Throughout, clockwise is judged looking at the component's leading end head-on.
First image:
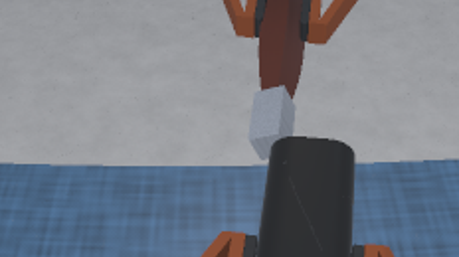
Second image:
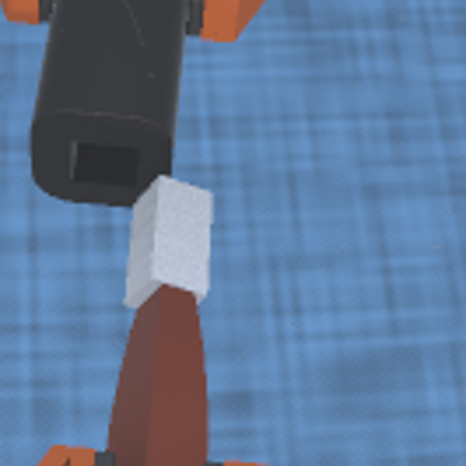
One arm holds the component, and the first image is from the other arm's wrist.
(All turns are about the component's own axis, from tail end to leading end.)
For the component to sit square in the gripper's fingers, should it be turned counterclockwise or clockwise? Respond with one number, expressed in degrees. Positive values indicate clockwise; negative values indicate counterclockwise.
24
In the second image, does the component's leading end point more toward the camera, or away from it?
away
